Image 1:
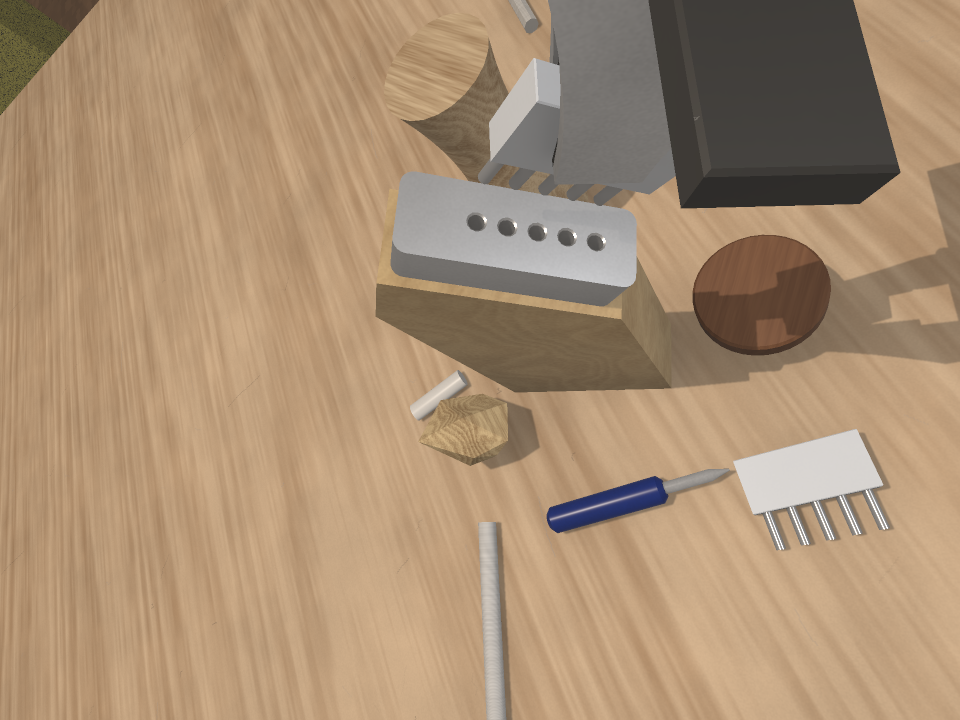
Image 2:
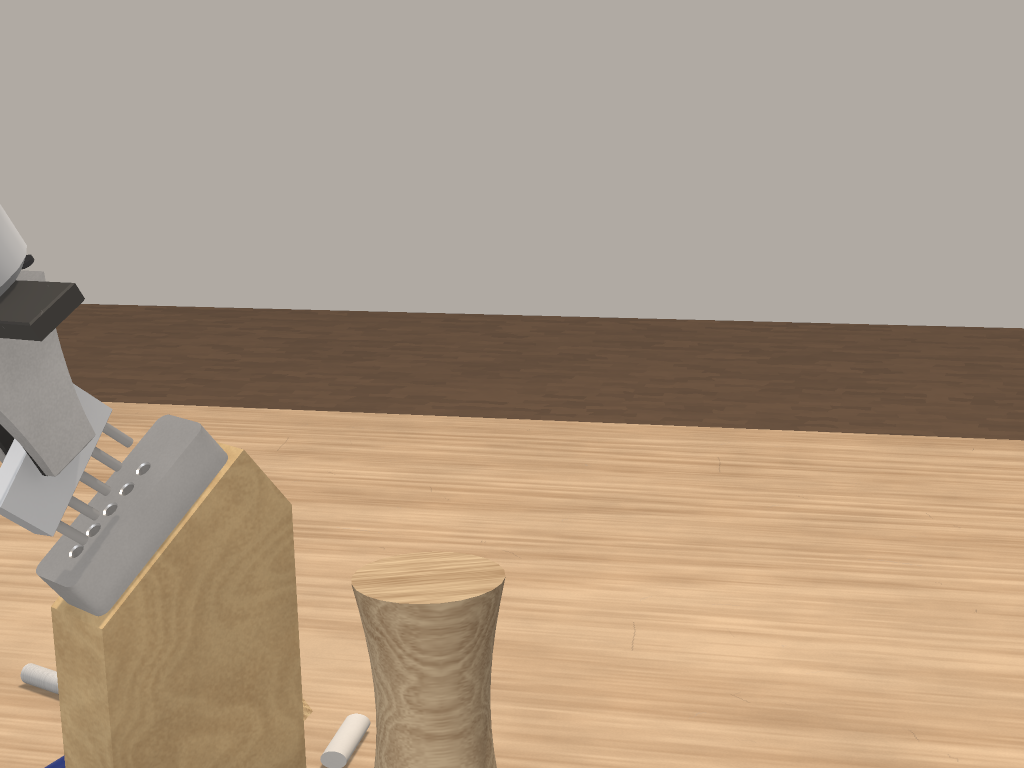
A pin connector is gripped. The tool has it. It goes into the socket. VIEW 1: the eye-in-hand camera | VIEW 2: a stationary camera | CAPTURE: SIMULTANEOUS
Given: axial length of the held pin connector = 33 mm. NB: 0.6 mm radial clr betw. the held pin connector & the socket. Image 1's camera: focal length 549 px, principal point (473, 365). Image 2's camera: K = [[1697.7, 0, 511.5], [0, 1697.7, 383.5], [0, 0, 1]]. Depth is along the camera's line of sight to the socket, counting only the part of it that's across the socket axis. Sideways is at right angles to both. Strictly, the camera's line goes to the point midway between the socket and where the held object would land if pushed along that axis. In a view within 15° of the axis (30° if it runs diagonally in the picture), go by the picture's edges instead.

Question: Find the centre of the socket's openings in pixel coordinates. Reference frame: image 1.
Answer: (537, 232)
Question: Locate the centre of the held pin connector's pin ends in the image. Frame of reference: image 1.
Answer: (543, 189)
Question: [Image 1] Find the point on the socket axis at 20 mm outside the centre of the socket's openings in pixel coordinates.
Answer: (563, 190)
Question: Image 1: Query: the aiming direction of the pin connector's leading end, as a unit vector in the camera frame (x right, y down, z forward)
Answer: [-0.38, 0.19, 0.90]
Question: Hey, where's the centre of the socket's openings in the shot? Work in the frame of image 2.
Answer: (110, 509)
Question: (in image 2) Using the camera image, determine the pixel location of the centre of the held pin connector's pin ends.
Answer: (107, 491)
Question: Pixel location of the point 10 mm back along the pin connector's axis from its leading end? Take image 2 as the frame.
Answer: (82, 476)
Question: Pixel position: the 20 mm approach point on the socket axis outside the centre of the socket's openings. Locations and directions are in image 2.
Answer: (69, 468)
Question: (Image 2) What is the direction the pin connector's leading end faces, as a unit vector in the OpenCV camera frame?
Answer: [0.56, 0.48, 0.67]
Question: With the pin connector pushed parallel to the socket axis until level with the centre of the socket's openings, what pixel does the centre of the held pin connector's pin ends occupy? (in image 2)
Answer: (125, 509)
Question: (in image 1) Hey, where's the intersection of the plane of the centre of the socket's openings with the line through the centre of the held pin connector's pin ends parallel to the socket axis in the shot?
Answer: (533, 208)
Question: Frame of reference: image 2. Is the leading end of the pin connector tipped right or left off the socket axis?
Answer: Right
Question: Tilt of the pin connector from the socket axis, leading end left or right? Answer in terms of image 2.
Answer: Right
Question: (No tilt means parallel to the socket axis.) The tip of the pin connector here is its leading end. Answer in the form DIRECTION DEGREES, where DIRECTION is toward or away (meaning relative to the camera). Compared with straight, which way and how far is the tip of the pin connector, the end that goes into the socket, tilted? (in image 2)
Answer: away 3
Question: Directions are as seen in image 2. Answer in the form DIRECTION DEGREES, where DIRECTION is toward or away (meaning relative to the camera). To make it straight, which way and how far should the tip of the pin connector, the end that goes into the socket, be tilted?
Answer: toward 3
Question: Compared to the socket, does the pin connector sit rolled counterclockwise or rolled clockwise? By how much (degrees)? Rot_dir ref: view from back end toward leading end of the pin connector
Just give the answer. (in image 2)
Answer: 7° counterclockwise
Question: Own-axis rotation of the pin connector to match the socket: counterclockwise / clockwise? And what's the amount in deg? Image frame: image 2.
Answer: 7° clockwise
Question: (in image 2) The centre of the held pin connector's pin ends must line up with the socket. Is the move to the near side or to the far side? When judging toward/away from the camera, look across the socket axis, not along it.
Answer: Far side
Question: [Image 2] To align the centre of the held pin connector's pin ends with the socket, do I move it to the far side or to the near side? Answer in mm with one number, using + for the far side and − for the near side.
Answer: 5.9
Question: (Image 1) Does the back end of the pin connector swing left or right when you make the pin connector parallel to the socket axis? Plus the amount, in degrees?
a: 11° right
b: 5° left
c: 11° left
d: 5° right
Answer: c
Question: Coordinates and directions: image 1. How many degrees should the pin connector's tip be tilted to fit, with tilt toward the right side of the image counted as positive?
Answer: 11°
